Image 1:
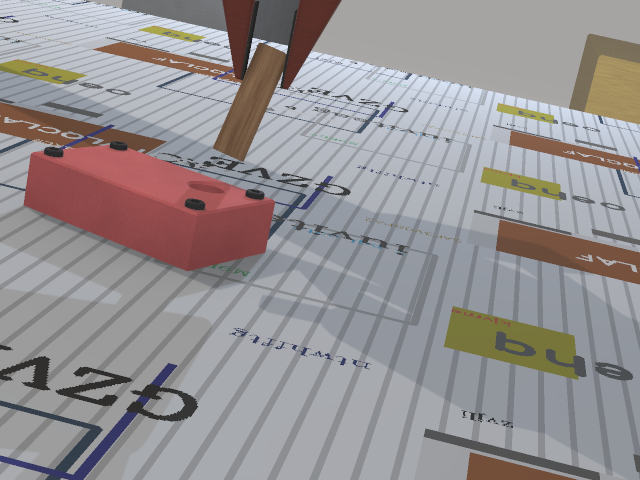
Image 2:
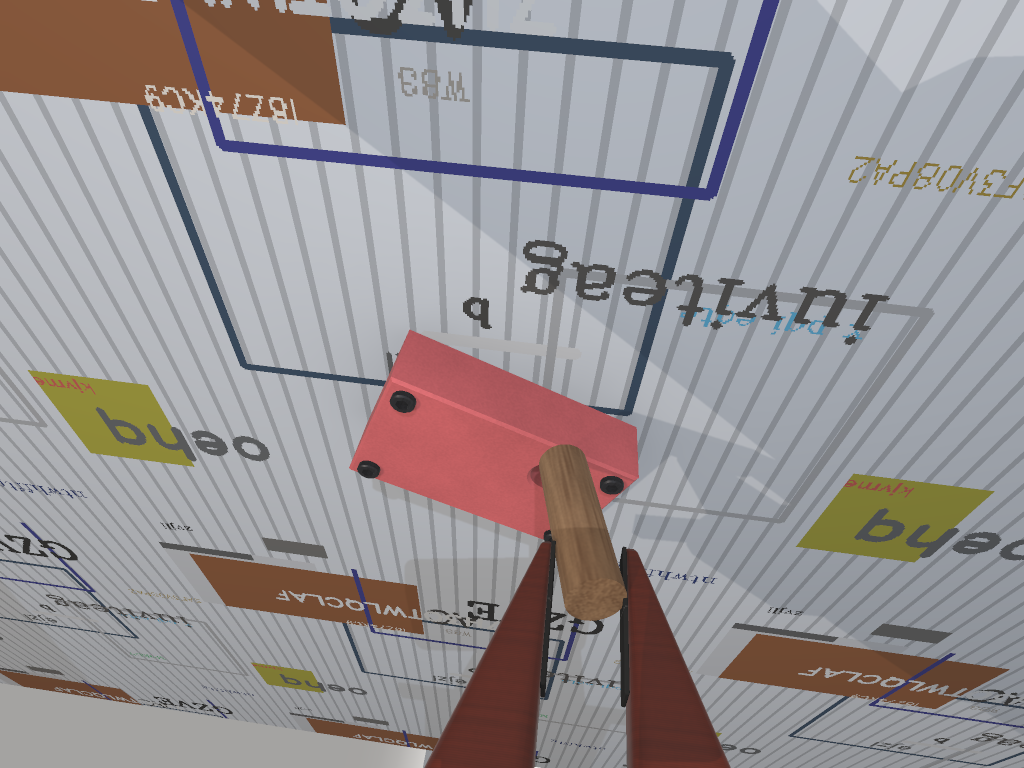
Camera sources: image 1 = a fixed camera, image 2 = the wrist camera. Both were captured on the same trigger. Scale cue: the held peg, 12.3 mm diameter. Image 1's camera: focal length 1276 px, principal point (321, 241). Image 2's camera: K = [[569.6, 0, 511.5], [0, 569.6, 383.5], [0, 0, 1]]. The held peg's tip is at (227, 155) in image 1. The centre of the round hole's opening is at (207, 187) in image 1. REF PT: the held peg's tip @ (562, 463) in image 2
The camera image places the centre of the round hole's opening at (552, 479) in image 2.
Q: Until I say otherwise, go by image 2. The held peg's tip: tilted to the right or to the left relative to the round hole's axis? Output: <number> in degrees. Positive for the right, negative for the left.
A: -11.3
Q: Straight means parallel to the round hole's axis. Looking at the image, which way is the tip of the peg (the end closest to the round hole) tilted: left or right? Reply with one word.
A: left
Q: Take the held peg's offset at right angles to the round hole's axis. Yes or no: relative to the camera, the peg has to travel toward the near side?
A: No
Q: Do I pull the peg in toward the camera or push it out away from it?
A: Push it out away from the camera, 19.1 mm.
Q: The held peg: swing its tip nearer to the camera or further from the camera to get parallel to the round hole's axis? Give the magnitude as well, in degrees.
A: 14.2° nearer
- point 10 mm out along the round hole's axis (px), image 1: (212, 159)
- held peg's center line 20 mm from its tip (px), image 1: (249, 105)
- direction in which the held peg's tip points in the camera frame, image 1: [-0.40, 0.91, 0.03]
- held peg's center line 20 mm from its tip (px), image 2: (576, 518)
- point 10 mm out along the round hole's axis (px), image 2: (549, 508)
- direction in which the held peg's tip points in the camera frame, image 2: [-0.08, -0.51, 0.86]
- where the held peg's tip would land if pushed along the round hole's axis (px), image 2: (564, 437)
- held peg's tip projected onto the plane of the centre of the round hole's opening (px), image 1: (223, 177)
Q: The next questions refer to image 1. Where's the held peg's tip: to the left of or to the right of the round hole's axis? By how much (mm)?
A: 5.2 mm right
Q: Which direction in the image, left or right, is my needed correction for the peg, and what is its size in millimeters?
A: Left, 5.2 mm
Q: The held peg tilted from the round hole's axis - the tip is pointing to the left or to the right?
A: left
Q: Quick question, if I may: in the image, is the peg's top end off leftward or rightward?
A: It is off 13.2° rightward.
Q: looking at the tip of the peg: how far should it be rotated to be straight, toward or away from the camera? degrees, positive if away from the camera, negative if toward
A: +12.4°
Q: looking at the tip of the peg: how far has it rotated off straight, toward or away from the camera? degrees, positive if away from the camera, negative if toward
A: -12.4°
